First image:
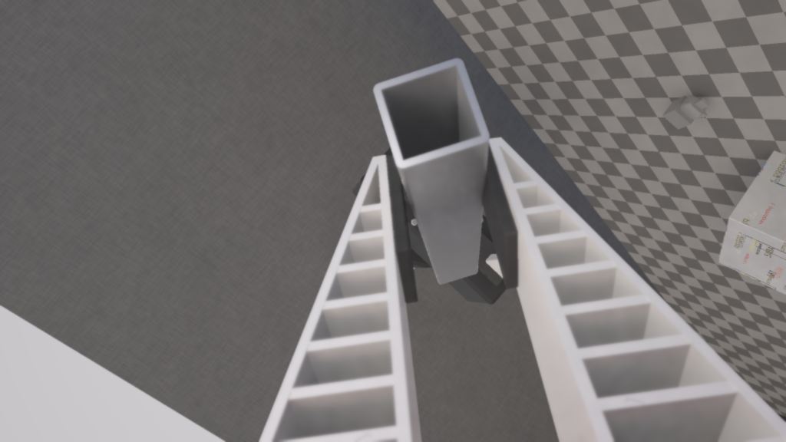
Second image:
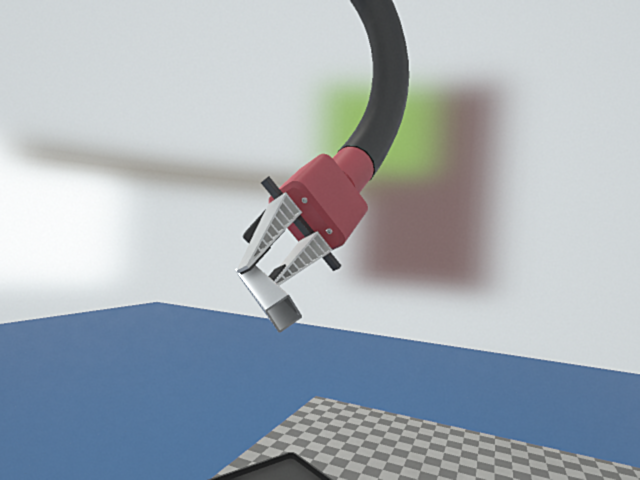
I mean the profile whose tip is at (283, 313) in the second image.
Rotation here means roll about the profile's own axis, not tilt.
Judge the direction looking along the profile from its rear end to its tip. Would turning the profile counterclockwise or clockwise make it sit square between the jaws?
clockwise
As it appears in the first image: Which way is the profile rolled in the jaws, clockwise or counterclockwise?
counterclockwise
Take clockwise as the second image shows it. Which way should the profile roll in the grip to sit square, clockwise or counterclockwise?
counterclockwise
